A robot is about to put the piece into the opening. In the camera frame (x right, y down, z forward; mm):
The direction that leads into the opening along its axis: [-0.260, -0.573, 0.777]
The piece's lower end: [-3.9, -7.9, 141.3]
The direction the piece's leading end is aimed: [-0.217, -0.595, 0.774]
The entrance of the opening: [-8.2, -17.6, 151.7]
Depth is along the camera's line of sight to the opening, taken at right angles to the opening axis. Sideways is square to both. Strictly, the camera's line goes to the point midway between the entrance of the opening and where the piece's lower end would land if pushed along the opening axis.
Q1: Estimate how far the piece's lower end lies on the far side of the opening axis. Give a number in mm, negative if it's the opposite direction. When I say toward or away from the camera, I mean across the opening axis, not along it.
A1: 2
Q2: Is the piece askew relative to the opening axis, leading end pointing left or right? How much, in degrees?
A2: right, 3°
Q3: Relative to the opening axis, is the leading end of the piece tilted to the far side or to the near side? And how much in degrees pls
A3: 0°
